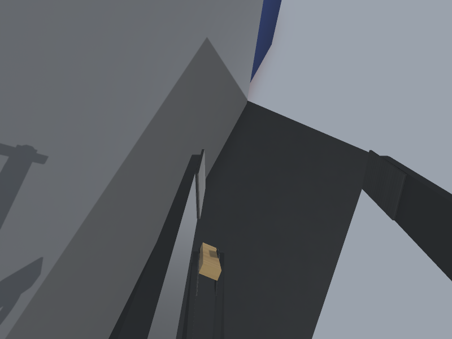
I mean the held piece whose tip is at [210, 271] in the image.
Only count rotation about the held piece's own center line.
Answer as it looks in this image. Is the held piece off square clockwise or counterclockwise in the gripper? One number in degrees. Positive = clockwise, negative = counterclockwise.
20

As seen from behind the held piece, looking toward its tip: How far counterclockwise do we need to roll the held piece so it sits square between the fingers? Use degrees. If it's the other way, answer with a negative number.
-20

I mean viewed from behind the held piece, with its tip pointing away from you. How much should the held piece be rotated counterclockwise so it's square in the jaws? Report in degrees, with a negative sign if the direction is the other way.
-20
